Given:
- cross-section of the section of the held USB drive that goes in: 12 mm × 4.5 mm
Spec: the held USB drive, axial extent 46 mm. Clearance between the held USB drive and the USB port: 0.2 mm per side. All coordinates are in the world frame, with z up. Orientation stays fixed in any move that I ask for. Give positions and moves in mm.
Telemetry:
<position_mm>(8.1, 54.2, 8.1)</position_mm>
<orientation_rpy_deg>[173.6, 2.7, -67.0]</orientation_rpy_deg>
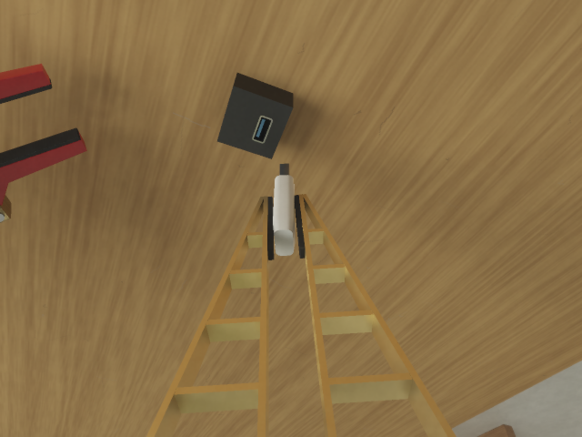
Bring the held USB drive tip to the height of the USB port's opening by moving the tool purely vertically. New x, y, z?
(8.1, 54.2, -4.0)
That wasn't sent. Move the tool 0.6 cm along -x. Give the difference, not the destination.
(-6.0, 0.0, 0.0)
